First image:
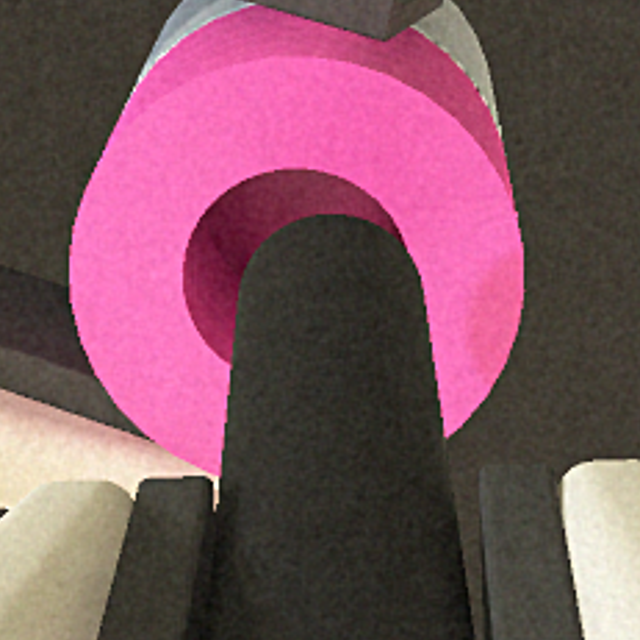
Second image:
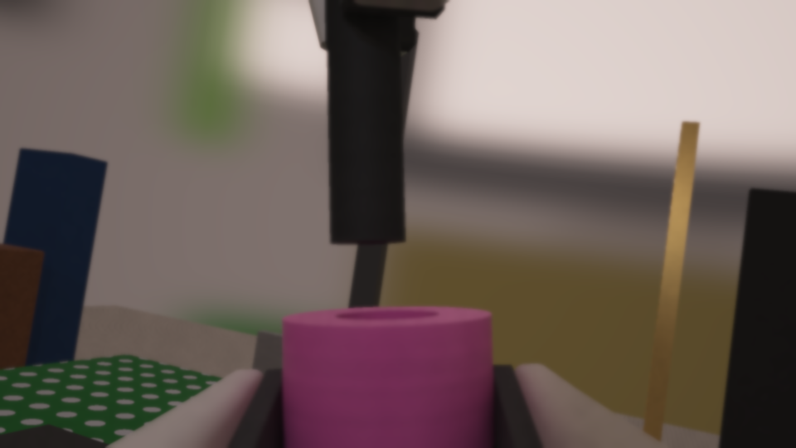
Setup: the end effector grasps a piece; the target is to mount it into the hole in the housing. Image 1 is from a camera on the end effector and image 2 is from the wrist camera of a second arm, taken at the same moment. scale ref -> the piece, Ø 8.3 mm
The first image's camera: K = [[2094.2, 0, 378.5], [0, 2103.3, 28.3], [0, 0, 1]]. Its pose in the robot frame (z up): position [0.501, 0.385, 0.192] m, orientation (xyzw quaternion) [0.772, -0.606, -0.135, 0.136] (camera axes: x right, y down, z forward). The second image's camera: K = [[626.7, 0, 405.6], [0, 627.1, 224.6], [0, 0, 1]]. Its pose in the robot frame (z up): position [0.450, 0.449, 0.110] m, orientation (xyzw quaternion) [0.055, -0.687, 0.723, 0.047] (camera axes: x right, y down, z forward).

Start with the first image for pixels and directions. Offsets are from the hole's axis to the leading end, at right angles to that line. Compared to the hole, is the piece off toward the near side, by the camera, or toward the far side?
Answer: Toward the near side, 1.8 mm.

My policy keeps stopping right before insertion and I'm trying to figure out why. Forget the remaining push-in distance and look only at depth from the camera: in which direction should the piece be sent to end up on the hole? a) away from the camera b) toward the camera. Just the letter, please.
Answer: a

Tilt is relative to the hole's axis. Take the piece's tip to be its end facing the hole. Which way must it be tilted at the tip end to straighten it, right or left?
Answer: right

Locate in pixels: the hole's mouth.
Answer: [296, 278]

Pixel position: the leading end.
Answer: [331, 303]

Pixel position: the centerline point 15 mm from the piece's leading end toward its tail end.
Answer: [334, 443]

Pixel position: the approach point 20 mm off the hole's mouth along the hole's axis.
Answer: [274, 452]

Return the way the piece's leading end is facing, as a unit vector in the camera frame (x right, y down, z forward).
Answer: [-0.03, -0.22, 0.97]

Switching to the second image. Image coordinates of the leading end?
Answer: [368, 242]

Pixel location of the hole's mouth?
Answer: [387, 314]

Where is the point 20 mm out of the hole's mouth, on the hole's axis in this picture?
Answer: [383, 128]

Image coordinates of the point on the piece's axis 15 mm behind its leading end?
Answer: [365, 108]

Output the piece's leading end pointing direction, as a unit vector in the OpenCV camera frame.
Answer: [0.03, 1.00, -0.09]

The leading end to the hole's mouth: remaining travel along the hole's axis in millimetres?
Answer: 7.8 mm

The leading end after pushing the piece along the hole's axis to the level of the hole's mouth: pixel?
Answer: [369, 313]

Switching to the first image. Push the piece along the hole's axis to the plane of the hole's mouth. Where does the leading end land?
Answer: [335, 246]

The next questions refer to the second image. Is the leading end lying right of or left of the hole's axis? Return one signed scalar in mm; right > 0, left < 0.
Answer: -1.9

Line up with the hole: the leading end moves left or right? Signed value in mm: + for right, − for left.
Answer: 1.9
